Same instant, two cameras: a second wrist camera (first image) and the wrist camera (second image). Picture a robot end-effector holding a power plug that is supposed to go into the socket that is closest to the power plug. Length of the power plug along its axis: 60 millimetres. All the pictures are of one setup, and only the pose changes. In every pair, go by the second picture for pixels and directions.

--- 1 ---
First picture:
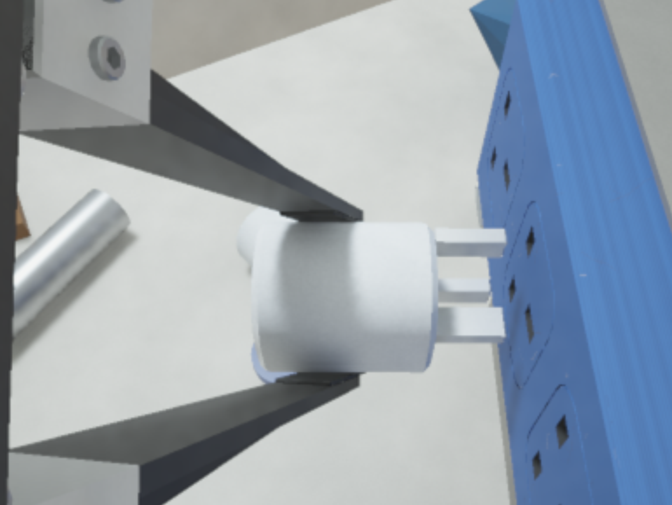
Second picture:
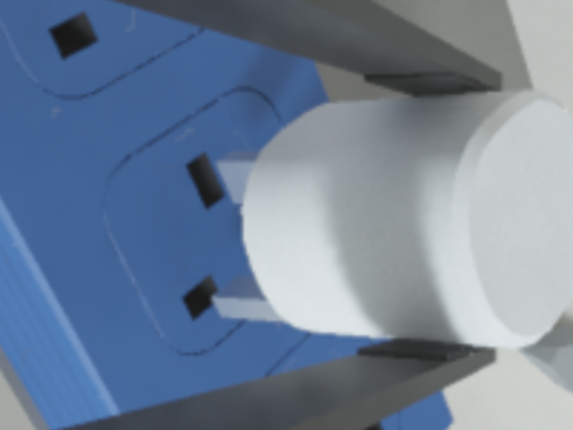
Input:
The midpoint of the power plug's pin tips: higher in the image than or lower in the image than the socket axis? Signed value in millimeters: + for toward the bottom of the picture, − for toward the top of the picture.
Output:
-0.5

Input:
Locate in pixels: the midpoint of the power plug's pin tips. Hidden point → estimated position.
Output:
[247, 215]

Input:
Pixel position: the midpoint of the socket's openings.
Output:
[222, 217]

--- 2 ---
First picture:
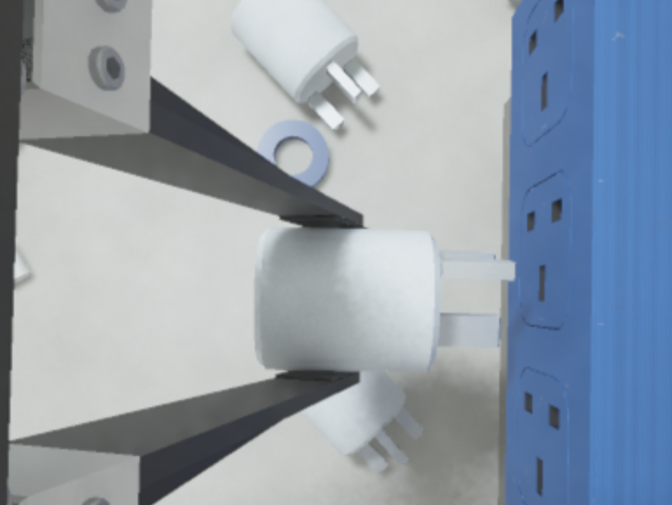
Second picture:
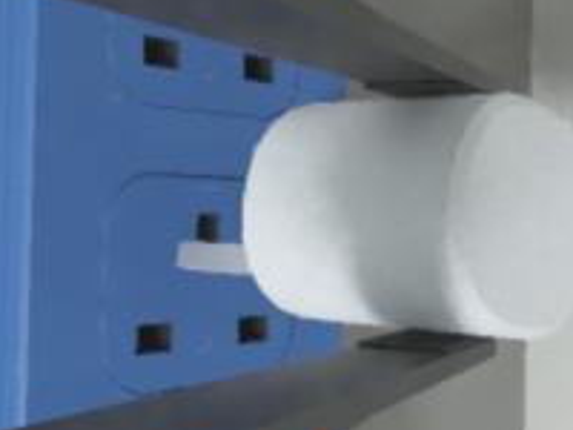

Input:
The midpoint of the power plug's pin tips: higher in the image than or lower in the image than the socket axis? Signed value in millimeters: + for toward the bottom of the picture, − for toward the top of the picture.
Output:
-12.4

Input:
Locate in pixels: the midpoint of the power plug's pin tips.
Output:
[250, 212]

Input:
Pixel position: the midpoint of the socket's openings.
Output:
[207, 280]

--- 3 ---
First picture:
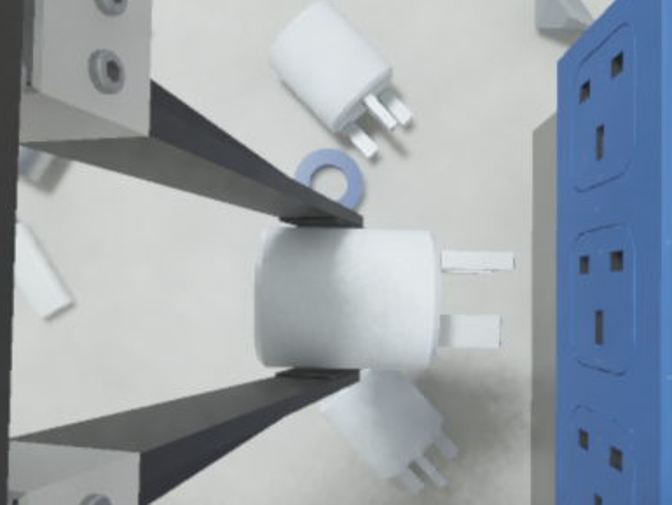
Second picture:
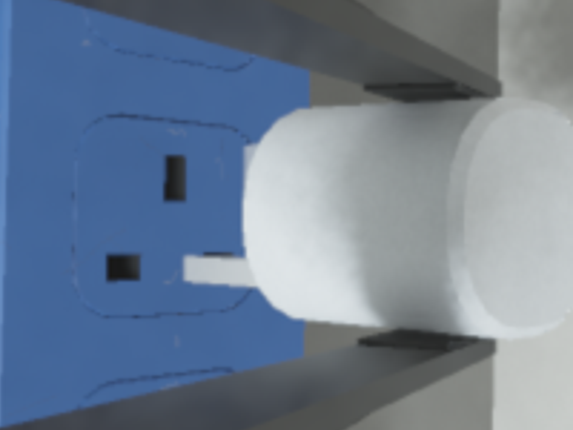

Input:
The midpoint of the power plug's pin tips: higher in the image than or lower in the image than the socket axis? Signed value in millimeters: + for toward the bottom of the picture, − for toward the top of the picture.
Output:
-1.0

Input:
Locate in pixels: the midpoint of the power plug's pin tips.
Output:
[250, 212]

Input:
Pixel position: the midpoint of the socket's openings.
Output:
[174, 217]

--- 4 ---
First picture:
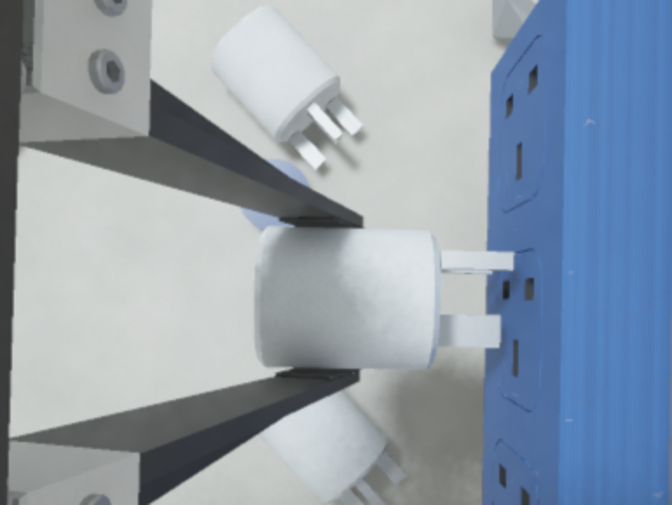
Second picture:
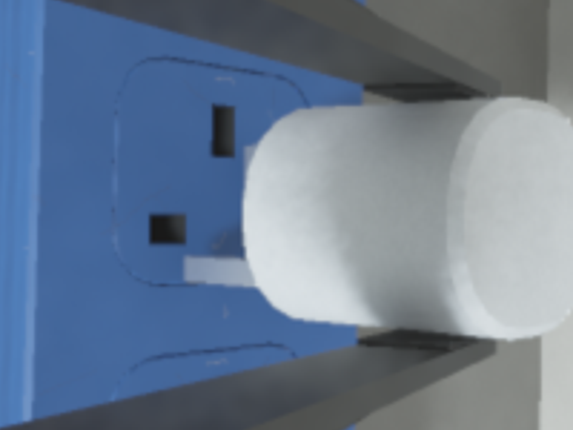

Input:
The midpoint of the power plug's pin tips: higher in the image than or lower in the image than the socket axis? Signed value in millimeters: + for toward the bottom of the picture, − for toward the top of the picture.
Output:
6.5

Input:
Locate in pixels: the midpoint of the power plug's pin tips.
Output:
[250, 212]

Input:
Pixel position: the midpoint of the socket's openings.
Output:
[222, 174]

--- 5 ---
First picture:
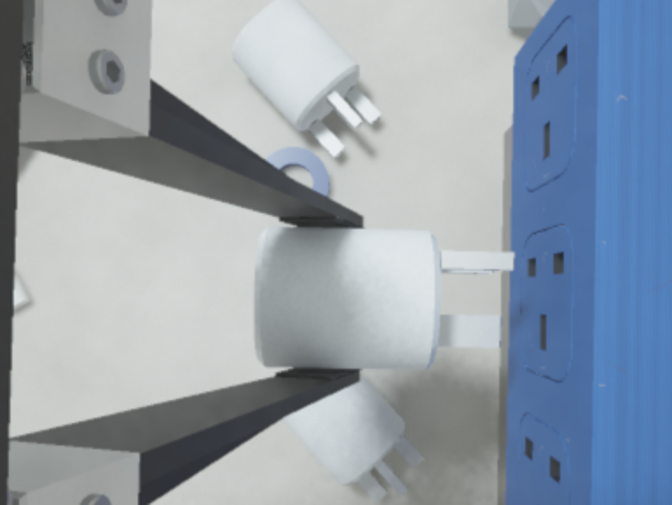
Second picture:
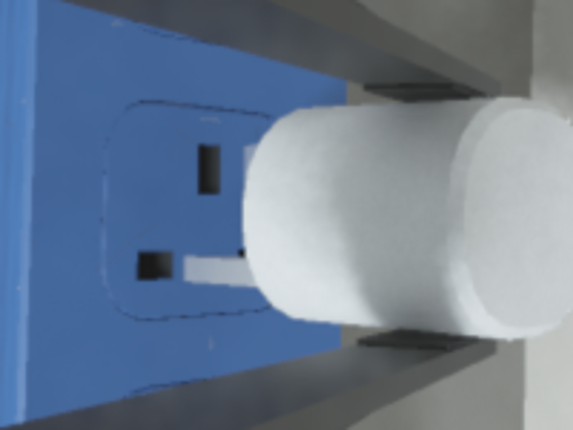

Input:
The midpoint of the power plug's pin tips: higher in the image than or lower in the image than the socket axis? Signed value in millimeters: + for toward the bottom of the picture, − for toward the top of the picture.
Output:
0.0

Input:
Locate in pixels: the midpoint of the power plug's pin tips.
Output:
[250, 212]

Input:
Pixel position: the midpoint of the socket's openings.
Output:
[208, 211]
